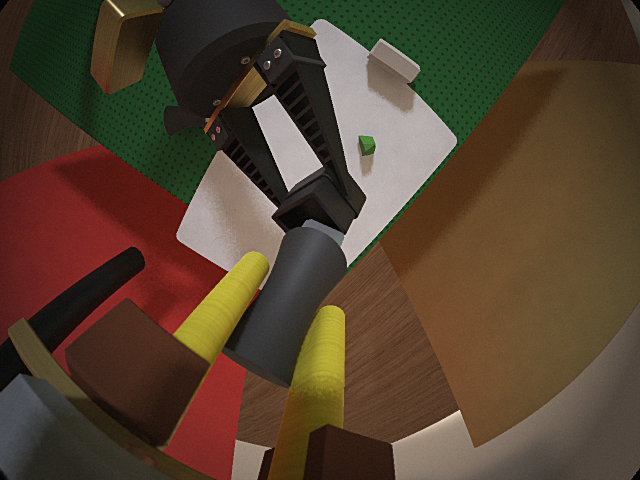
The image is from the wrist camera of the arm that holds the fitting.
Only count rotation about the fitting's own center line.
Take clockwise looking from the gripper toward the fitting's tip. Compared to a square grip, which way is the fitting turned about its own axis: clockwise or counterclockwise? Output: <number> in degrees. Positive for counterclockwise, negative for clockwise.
19
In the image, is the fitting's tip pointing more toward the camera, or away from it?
away
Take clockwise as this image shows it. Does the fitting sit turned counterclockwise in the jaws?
yes
